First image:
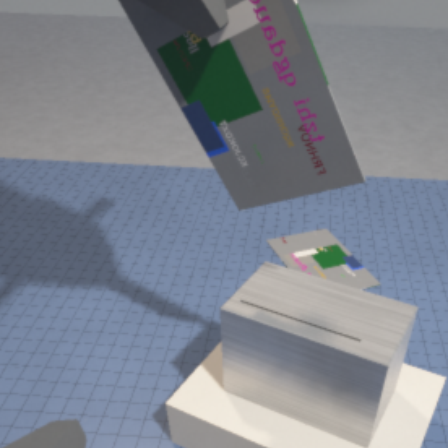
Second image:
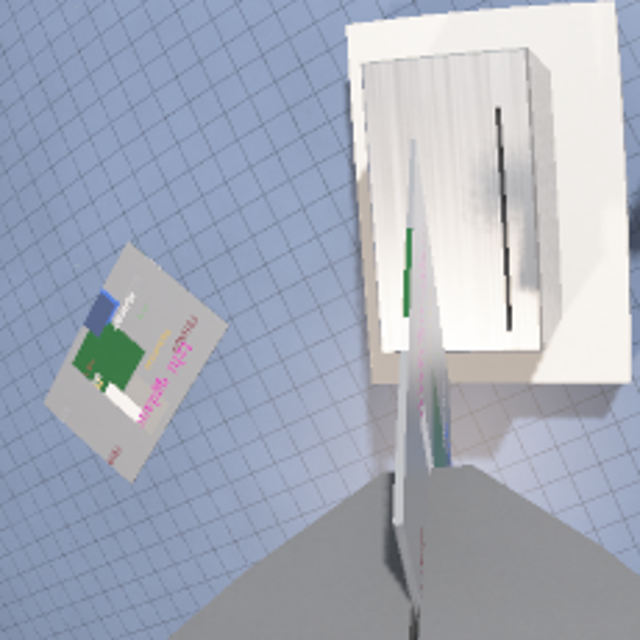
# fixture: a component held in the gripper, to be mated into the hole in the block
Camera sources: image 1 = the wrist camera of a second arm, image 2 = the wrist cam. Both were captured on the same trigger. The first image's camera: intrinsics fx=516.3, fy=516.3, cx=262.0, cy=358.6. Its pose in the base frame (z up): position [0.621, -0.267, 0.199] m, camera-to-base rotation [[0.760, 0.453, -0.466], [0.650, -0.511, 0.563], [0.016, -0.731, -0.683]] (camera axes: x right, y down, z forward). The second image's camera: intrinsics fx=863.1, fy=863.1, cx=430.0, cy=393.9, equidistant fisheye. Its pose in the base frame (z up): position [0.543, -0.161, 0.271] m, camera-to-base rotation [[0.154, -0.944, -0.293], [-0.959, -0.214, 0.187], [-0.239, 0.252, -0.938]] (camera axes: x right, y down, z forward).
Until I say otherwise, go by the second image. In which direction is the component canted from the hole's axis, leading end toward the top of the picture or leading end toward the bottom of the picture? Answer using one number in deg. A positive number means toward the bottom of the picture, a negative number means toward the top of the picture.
-25
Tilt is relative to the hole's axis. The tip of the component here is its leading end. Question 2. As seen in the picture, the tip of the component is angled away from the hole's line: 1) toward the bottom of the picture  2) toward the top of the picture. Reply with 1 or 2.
2
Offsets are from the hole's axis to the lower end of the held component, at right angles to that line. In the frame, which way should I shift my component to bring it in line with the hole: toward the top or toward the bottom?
top
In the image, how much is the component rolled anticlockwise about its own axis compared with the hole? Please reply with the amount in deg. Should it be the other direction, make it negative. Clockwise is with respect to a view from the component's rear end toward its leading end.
0
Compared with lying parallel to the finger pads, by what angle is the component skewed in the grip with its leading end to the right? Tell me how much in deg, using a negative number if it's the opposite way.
0
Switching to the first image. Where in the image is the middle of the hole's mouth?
[297, 319]
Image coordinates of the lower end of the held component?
[297, 197]
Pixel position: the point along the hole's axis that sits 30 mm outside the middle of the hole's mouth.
[302, 256]
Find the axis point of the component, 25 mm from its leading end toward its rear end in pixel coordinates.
[265, 132]
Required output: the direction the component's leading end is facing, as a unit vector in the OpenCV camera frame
[0.46, 0.67, 0.58]
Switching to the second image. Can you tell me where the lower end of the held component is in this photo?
[431, 271]
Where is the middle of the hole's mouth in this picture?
[504, 220]
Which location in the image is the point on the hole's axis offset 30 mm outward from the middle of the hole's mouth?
[481, 228]
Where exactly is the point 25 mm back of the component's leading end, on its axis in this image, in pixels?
[432, 352]
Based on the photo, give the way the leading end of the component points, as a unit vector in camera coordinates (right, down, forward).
[0.00, -0.64, 0.77]
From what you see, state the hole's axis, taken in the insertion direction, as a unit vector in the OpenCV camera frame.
[0.24, -0.25, 0.94]
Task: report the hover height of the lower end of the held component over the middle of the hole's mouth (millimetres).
48.9 mm
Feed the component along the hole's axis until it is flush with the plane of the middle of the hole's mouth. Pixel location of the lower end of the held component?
[480, 248]
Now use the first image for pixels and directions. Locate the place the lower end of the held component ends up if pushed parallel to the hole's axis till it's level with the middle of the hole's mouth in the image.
[289, 306]
